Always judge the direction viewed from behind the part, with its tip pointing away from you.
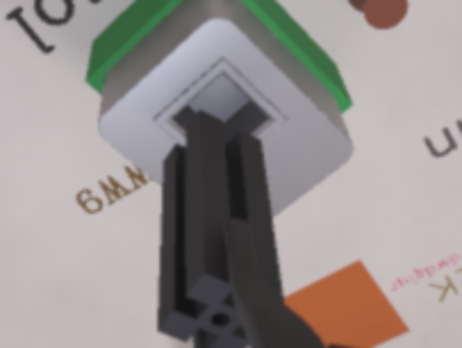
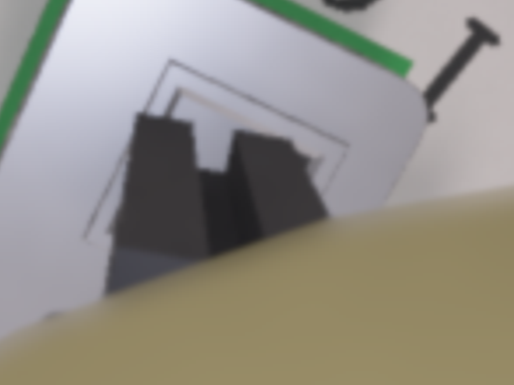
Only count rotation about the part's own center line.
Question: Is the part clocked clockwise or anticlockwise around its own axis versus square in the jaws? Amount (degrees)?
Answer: 15° clockwise
